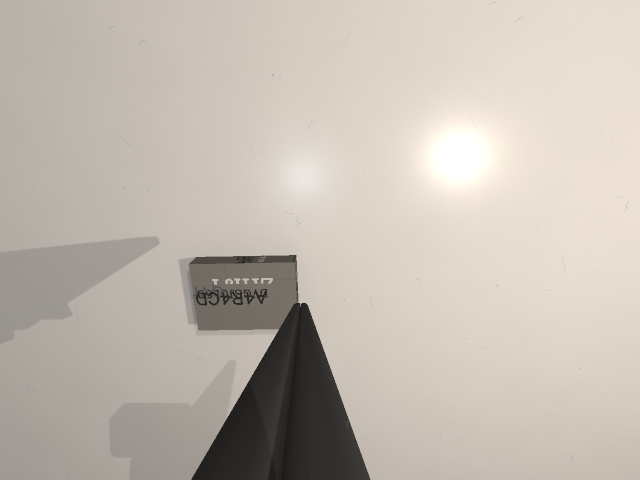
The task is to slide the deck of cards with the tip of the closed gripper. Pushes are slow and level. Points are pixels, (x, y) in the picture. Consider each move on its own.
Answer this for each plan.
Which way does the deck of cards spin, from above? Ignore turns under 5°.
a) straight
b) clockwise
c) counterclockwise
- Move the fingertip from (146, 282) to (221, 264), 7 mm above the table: b
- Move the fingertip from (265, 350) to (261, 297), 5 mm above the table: c
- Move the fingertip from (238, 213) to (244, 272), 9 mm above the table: a
